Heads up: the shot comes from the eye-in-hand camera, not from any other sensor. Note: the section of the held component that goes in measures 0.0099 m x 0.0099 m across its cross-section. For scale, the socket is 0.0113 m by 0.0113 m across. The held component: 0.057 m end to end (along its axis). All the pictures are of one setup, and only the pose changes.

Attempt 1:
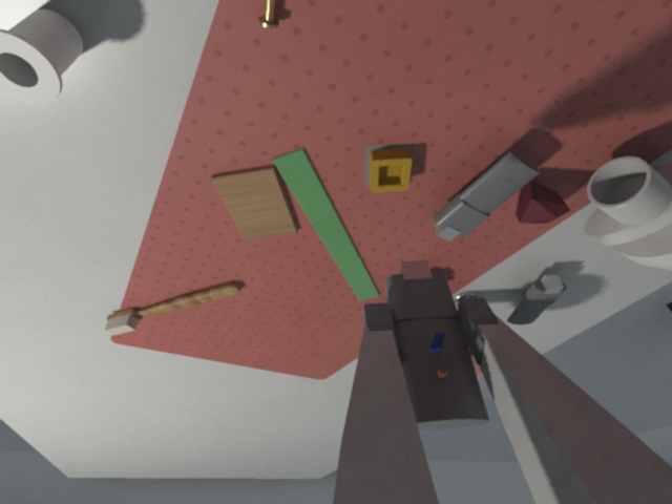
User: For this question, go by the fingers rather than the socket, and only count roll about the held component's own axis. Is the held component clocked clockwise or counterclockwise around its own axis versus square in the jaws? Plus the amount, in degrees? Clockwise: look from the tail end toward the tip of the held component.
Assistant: 0.0 degrees
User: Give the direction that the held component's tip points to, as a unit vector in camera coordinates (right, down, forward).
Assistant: [-0.04, -0.72, 0.69]
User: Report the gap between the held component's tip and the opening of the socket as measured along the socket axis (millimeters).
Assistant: 60.6

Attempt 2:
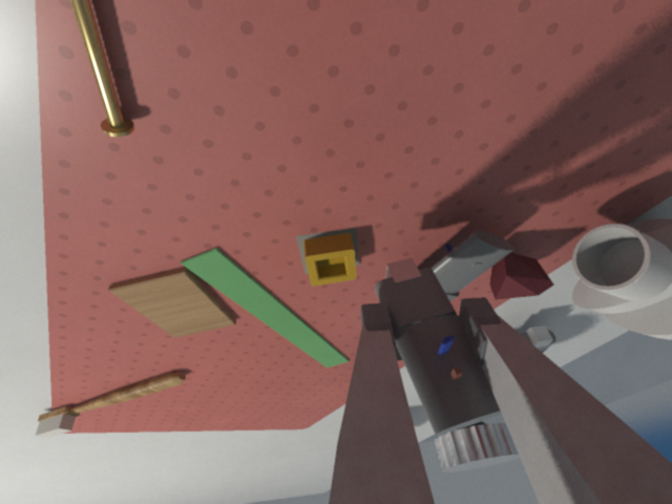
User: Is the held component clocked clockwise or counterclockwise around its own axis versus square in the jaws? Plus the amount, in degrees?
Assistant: 0.1 degrees clockwise
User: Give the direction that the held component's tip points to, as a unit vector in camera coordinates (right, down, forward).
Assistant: [-0.28, -0.74, 0.61]
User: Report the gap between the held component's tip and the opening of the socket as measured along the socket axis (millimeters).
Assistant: 7.8

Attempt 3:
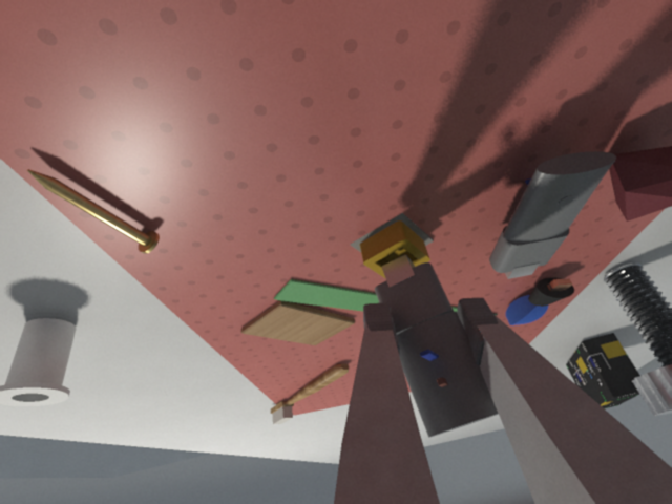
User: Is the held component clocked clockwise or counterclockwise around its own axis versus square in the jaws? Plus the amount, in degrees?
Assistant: 27.0 degrees counterclockwise
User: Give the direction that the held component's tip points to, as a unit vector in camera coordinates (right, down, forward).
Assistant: [-0.26, -0.81, 0.53]
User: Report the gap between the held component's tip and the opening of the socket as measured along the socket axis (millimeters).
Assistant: 1.2

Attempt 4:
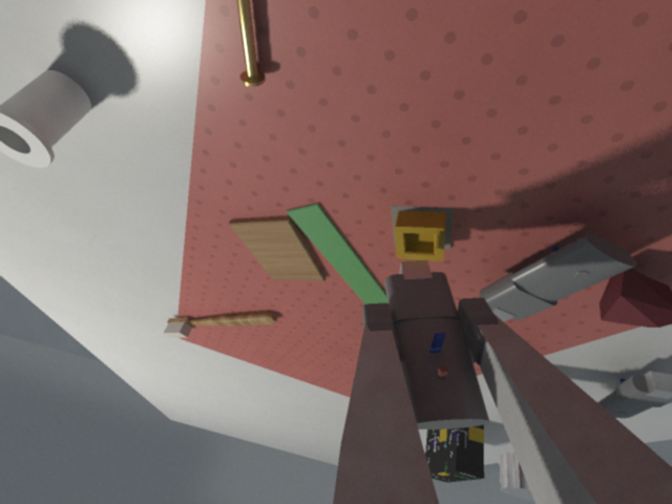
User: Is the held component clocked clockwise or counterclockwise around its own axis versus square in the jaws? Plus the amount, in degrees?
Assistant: 0.0 degrees
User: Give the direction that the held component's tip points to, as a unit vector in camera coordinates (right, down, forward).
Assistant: [-0.04, -0.72, 0.69]
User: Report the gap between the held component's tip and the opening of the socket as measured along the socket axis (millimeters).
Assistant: 12.0
